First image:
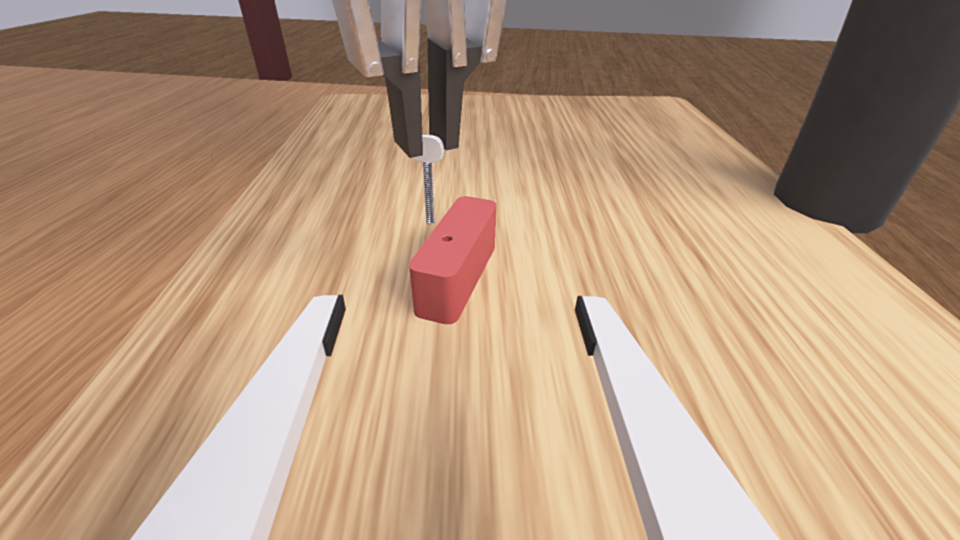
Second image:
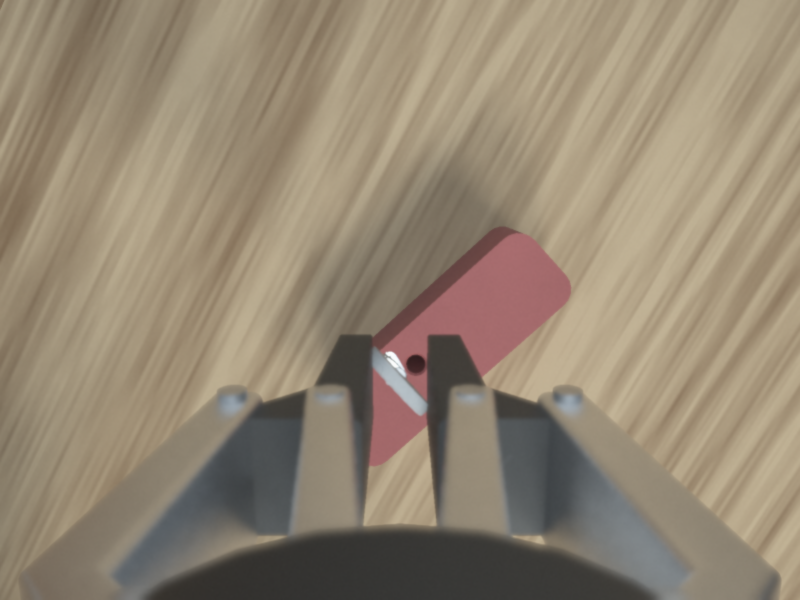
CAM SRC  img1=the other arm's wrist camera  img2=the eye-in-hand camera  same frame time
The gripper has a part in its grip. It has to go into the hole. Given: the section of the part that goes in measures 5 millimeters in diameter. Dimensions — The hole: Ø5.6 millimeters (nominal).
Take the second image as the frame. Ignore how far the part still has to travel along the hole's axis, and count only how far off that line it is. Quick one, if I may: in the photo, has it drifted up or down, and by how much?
Up, 3.5 mm

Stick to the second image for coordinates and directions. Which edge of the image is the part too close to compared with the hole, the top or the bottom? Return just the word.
top

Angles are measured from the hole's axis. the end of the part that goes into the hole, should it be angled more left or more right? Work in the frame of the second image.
right

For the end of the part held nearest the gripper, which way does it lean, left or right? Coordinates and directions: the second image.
right

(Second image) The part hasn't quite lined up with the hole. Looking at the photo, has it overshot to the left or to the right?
It has overshot to the left.

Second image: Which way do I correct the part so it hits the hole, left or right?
right

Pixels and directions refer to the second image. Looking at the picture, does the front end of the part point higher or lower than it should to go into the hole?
lower

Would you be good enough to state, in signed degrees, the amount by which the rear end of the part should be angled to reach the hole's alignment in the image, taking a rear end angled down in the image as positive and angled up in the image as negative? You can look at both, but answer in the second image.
+8°
